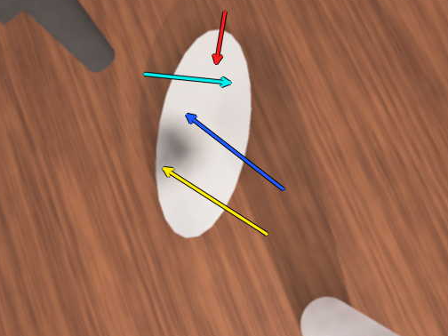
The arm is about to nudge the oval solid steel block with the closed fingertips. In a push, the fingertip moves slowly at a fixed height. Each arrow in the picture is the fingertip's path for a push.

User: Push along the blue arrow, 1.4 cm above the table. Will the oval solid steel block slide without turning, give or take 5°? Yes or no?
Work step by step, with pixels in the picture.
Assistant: The push goes from [282, 189] to [187, 115].
In the picture, it goes mostly left.
The center of mass is at [204, 131].
The push's line passes through the center of mass.
Pushing left, through the center of mass, slides it with almost no turn.
Answer: Yes
